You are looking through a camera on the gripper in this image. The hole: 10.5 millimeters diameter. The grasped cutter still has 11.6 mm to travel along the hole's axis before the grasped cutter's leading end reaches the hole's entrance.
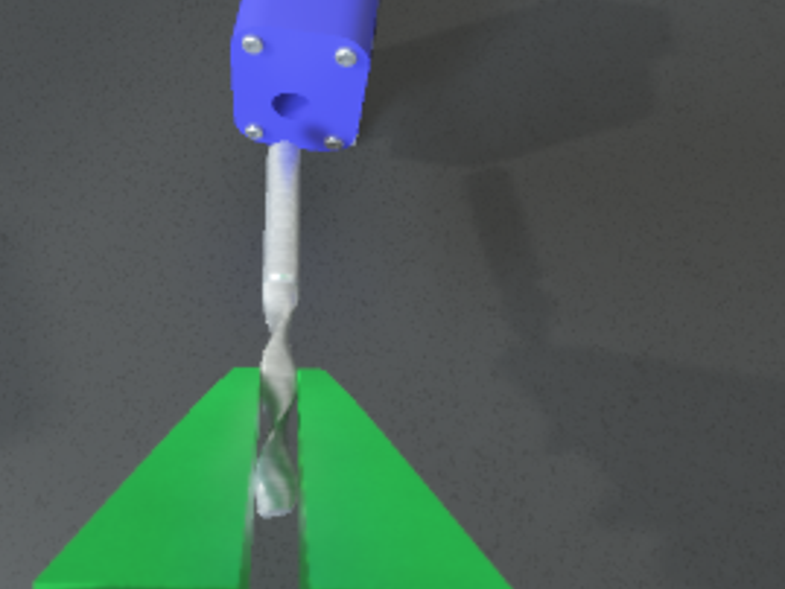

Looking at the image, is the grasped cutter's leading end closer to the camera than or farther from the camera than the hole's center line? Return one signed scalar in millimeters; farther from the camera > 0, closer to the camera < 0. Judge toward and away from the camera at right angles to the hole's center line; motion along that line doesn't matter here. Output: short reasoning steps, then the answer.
Leading end at (284, 150), hole at (292, 106)
Gap along the axis ≈ 11.6 mm
Pushed straight in, it lands at (291, 113)
Its miss has a component of 7.2 px farther from the camera
Scale that way ≈ 2.47 px/mm
Offset = 7.2 / 2.47 = 2.9 mm
Answer: 2.9
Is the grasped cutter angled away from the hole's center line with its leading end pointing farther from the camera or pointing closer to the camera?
Farther
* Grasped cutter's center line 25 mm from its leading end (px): (282, 233)
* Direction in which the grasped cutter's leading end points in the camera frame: [0.02, -0.83, 0.56]
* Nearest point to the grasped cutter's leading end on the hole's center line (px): (285, 143)
